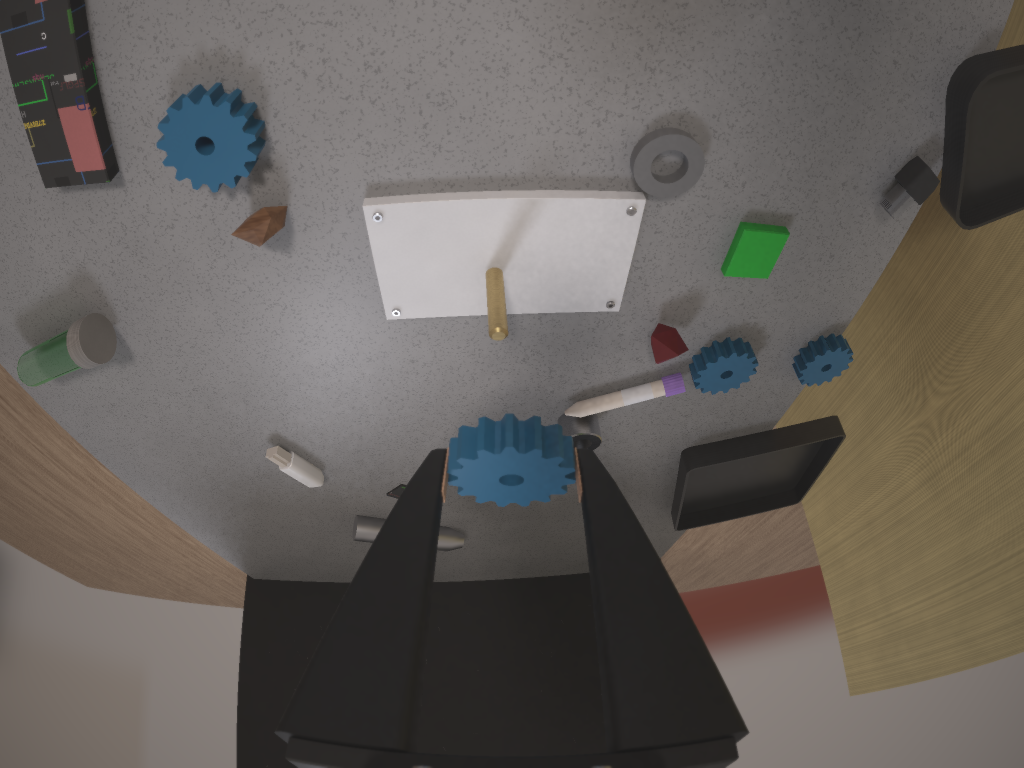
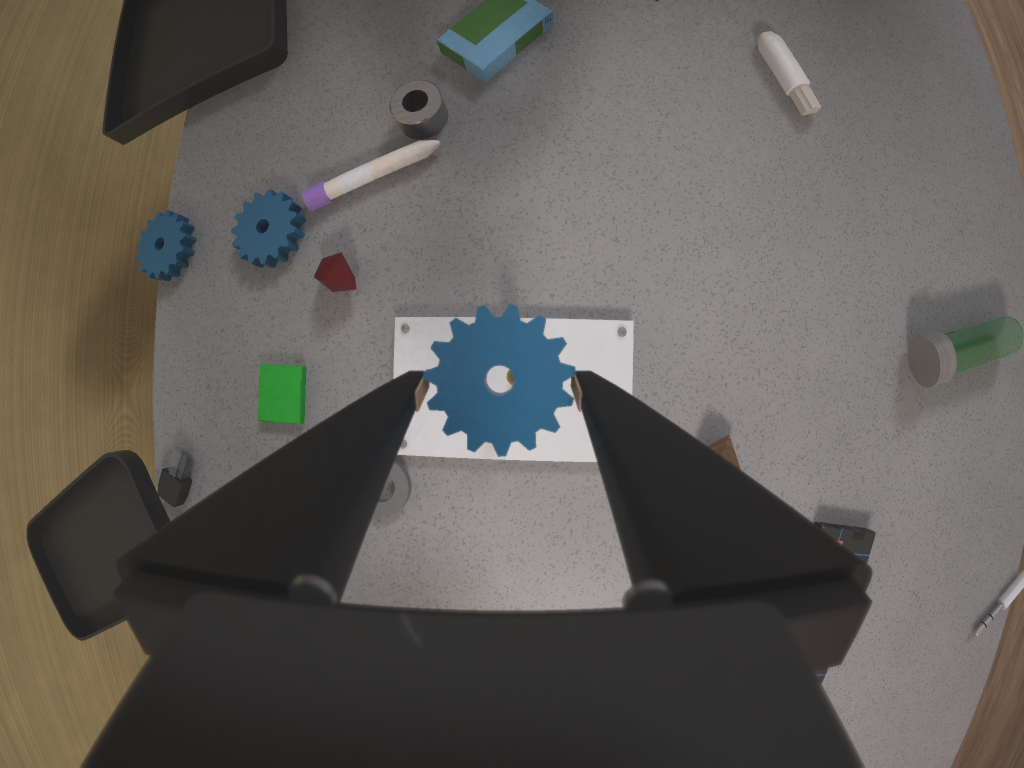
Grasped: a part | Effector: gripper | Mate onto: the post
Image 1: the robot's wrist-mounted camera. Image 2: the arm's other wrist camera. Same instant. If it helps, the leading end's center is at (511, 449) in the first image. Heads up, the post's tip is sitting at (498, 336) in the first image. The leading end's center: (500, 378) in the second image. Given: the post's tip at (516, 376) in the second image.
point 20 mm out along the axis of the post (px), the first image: (501, 377)
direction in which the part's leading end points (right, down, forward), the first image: [0.00, -0.79, 0.62]
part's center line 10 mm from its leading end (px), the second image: (499, 380)
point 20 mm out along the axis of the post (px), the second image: (512, 376)
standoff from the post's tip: 50 mm
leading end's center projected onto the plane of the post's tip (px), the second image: (512, 379)
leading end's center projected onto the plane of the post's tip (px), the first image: (502, 334)
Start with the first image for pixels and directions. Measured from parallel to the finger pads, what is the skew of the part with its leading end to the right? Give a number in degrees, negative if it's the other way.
0
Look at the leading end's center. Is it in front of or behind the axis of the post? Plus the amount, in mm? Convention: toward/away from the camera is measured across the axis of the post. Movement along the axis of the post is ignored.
1 mm in front
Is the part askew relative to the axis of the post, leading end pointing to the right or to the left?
right
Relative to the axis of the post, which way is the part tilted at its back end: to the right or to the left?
left
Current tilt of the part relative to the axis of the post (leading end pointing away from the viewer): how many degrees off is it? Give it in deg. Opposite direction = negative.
3
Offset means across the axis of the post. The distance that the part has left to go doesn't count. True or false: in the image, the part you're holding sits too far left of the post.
False
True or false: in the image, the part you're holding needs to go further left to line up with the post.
True
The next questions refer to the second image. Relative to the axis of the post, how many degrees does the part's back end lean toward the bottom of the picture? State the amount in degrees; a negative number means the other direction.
2
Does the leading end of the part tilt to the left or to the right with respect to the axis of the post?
left
